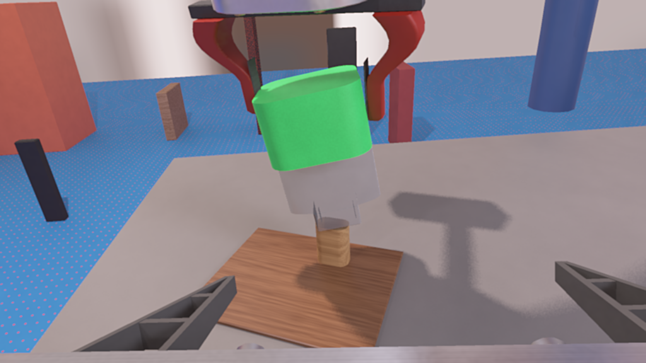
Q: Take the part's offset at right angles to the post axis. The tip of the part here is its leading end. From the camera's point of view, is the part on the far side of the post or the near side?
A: The near side
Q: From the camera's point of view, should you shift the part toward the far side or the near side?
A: The far side
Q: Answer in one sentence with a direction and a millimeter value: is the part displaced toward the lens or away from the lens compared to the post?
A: It is displaced 4 mm toward the lens.
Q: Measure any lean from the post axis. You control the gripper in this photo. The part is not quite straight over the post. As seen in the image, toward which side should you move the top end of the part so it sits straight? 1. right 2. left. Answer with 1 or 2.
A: 1
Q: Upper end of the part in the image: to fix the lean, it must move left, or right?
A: right
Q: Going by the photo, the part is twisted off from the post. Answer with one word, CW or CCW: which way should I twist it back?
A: CW
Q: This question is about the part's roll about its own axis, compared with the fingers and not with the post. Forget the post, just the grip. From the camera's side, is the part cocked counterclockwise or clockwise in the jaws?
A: counterclockwise
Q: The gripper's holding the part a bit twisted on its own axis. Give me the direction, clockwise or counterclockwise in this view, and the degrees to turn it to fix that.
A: Clockwise, 21°
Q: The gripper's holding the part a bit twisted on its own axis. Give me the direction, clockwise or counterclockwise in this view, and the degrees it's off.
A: Counterclockwise, 21°
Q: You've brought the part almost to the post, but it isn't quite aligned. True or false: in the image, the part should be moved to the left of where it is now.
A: True
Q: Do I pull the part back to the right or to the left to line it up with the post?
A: left
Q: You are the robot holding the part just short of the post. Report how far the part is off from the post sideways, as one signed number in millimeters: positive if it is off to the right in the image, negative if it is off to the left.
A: +4 mm
